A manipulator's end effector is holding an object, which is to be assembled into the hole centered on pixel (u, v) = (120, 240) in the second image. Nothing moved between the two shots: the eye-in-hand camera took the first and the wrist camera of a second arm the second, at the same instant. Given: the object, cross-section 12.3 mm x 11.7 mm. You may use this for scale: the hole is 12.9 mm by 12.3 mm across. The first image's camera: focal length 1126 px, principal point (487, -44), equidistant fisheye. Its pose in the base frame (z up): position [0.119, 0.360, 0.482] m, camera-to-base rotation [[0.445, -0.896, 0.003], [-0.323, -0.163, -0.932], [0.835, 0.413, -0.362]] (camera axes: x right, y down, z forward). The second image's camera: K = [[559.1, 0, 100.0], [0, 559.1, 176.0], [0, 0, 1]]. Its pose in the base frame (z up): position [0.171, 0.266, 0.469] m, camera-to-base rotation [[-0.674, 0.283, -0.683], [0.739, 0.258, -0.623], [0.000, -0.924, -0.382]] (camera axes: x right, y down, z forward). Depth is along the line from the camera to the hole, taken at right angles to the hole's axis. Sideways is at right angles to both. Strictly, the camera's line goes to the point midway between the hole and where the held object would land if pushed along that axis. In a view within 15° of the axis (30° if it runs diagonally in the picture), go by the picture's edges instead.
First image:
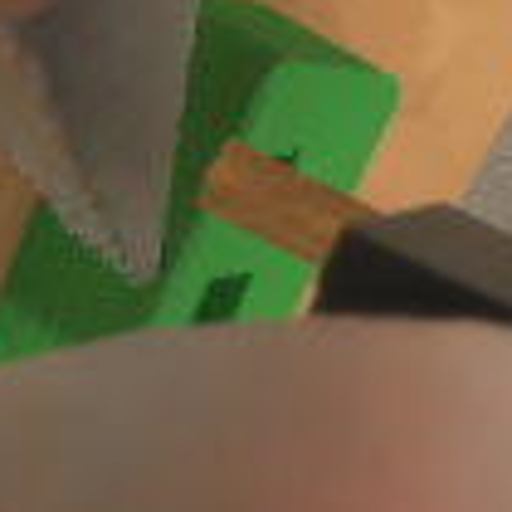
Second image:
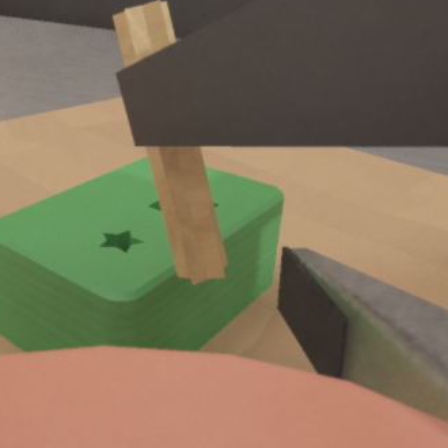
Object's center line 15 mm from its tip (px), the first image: (298, 212)
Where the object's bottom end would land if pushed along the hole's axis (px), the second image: (203, 282)
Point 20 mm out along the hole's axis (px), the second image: (121, 172)

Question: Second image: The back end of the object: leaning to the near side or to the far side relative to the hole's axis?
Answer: Far side

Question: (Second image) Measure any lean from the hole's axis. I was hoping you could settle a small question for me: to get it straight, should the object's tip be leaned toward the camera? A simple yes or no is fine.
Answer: No
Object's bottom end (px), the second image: (204, 273)

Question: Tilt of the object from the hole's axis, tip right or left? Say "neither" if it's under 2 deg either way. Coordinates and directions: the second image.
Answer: Right

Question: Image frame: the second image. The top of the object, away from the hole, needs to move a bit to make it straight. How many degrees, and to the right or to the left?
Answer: 16° to the right
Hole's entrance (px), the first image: (282, 173)

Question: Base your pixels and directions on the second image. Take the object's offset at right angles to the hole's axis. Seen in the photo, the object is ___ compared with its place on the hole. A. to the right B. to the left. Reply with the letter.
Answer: A

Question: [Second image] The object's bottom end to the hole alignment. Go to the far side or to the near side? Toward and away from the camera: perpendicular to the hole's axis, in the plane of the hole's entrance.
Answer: Far side

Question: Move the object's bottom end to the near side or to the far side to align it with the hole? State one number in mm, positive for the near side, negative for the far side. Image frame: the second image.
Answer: -18.1

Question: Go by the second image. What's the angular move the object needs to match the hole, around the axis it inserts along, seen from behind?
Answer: 27 degrees clockwise

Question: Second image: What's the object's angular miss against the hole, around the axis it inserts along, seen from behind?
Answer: 27 degrees counterclockwise
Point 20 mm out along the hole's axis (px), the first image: (369, 229)
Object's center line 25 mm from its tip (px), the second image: (180, 173)
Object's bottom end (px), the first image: (214, 170)
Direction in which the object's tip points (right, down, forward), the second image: [0.26, 0.95, 0.17]
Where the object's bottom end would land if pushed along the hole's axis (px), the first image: (202, 162)

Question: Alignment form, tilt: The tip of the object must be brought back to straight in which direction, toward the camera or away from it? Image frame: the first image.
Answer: The tip must be brought back 18° away from the camera.

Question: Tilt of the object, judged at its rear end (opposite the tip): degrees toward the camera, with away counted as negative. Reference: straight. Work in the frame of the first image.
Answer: -18°
